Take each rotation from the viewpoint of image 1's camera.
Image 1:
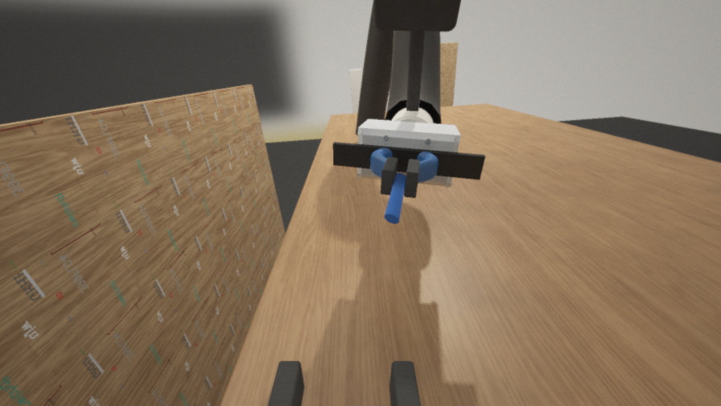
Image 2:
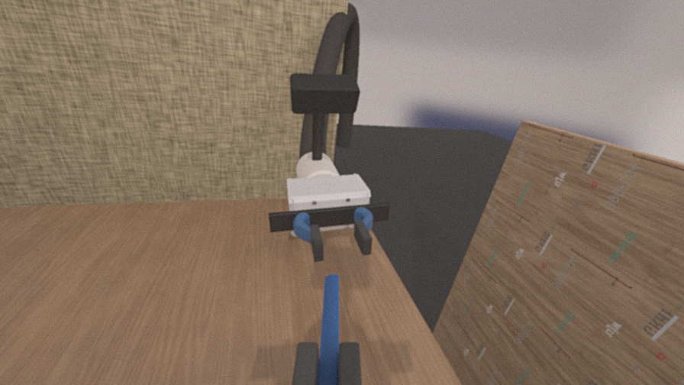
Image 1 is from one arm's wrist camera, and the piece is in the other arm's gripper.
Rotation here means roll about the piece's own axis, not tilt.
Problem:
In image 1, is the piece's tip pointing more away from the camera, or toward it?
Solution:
Toward
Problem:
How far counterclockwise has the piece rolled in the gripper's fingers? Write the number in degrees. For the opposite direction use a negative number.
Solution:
-19
